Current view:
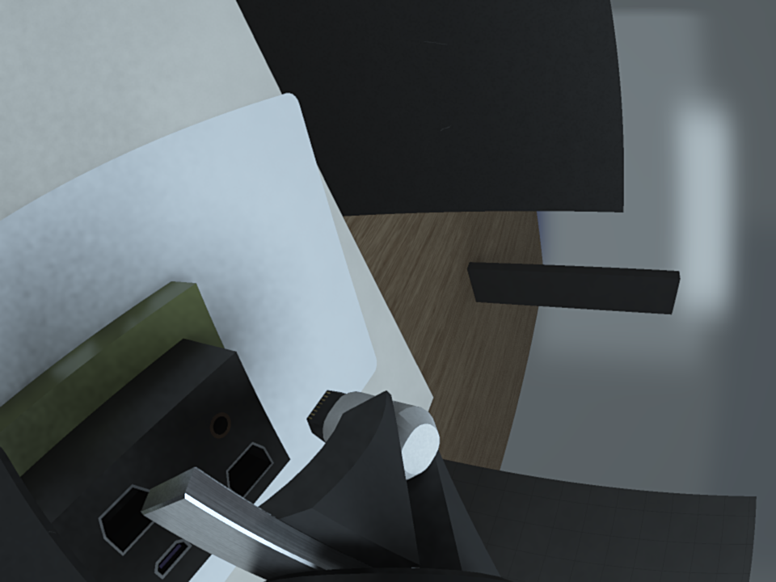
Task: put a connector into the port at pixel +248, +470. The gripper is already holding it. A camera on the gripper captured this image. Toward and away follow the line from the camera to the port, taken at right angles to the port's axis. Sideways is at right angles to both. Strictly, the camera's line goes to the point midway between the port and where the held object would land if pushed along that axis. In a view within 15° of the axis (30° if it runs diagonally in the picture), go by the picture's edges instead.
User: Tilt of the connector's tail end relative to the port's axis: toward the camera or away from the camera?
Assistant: Toward

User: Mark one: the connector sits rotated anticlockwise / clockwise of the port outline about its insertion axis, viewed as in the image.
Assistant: anticlockwise

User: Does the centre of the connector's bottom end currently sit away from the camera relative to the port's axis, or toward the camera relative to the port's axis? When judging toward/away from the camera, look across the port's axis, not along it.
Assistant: Away

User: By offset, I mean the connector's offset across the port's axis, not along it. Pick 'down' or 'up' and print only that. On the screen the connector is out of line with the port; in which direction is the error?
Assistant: up

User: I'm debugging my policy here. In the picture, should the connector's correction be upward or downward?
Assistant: Downward

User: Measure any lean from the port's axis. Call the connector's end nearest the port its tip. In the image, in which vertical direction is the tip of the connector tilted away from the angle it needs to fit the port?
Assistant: Up
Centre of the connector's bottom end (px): [328, 414]
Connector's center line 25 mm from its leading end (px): [363, 427]
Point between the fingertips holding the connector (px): [388, 421]
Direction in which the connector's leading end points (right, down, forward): [-0.59, 0.05, 0.80]
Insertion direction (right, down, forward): [-0.87, -0.05, 0.49]
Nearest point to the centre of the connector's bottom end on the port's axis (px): [276, 482]
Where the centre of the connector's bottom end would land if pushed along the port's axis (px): [300, 406]
